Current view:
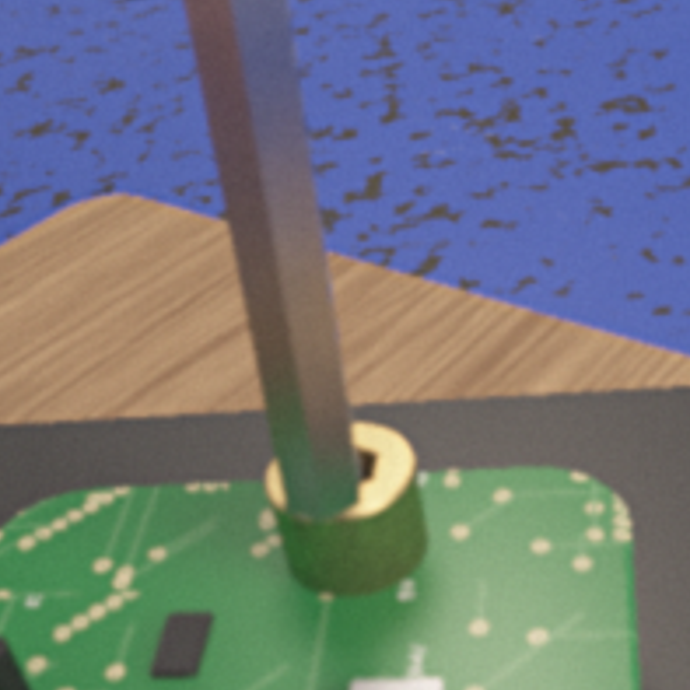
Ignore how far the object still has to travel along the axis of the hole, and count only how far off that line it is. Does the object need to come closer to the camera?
No.
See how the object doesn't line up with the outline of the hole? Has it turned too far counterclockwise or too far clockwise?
counterclockwise
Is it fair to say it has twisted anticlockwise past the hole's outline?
Yes
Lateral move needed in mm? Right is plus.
2.3 mm
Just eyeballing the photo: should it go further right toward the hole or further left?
It should go further right.
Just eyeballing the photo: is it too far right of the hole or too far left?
It's too far left.
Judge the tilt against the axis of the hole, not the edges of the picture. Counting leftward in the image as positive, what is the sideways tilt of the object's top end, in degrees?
-3°
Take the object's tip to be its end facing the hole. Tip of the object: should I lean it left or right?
Right.
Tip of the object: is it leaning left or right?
Left.
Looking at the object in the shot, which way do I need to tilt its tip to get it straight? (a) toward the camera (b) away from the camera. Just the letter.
b
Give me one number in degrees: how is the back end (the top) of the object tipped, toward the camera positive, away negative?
-4°
